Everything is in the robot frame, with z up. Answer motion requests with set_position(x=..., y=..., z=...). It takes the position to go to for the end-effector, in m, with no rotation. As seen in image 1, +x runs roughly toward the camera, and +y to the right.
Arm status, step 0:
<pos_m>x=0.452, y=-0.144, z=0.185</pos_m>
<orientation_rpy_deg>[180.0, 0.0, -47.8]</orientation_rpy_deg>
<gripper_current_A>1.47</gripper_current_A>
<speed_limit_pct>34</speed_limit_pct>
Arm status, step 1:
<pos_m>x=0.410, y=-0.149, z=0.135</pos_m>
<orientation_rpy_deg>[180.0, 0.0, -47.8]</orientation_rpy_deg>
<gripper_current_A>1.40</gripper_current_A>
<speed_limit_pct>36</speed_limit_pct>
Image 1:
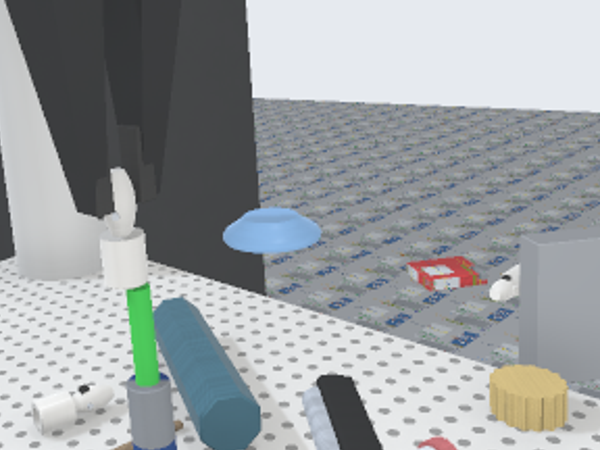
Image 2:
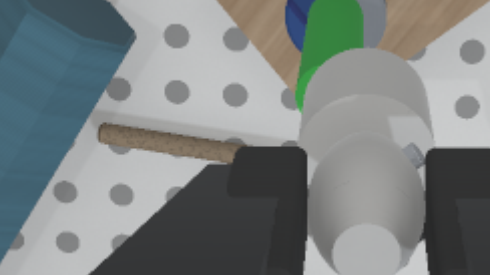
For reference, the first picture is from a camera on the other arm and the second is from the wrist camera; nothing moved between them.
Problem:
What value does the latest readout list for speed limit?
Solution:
36%
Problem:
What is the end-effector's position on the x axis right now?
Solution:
0.410 m
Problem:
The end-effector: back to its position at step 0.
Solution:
set_position(x=0.452, y=-0.144, z=0.185)
